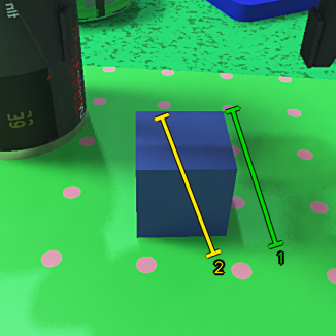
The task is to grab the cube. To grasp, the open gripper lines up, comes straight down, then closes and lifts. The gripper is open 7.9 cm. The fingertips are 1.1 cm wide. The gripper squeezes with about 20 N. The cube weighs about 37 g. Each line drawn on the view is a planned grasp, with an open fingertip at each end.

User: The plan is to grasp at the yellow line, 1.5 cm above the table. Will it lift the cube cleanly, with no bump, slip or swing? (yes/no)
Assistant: yes
